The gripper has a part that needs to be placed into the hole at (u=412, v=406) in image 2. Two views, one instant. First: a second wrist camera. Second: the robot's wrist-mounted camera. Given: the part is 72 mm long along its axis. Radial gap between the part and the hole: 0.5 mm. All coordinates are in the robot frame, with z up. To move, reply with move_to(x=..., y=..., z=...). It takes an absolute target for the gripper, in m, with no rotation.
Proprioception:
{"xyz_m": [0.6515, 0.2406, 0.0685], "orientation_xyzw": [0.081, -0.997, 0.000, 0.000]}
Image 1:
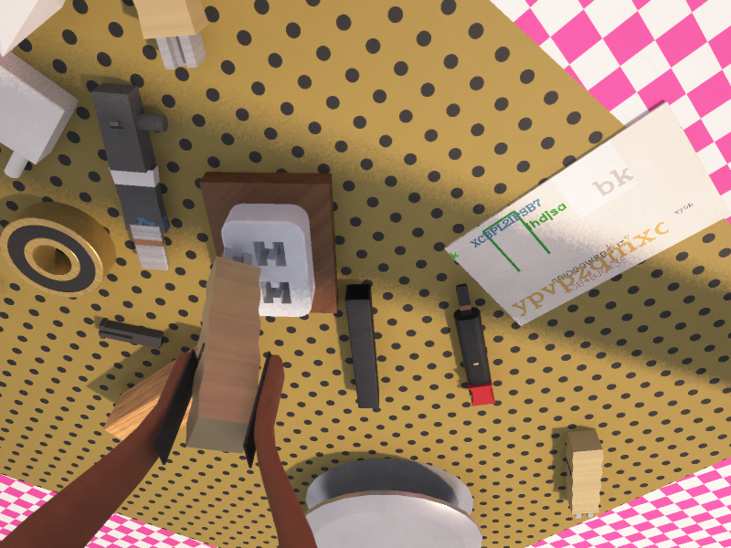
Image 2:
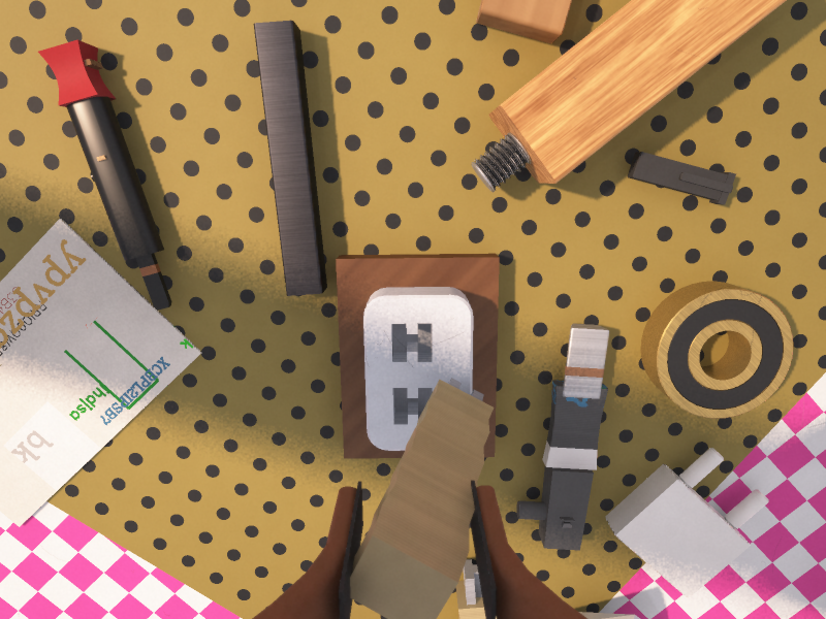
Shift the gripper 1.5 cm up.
move_to(x=0.6515, y=0.2406, z=0.0835)
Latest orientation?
[0.081, -0.997, 0.000, 0.000]
